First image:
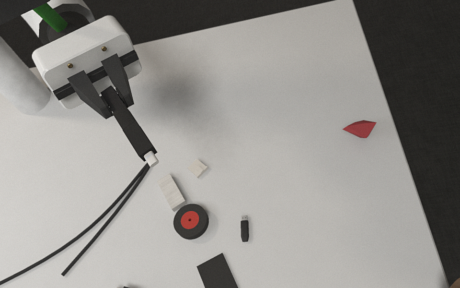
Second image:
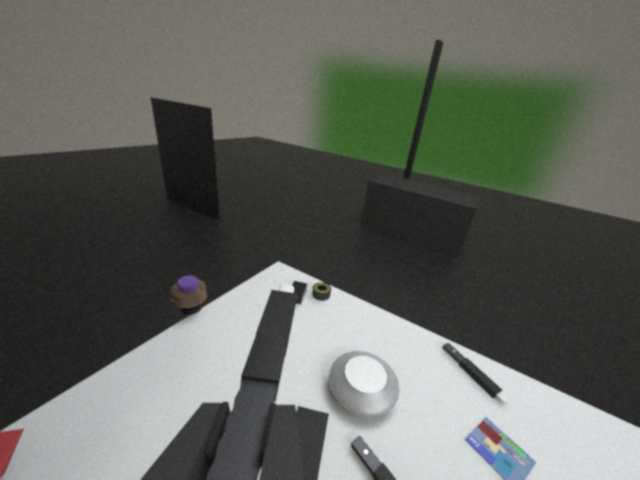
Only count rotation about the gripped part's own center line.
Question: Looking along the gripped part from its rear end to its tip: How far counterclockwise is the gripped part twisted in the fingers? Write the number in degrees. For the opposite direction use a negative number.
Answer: -9

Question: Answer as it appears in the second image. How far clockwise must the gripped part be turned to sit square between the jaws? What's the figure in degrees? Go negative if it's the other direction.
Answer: -9
